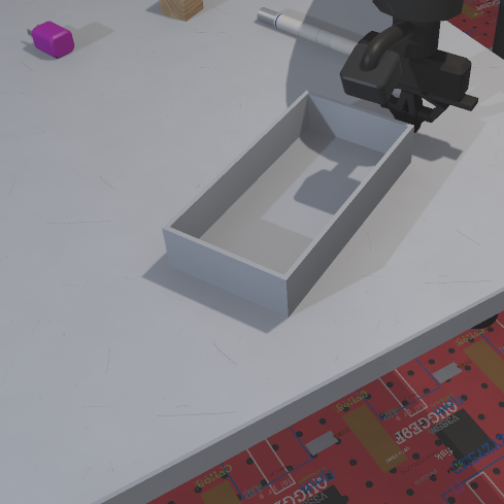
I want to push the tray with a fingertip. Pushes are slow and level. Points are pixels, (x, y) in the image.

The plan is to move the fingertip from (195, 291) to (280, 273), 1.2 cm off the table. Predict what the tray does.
It slides, and turns counterclockwise by about 10° (seen from above).
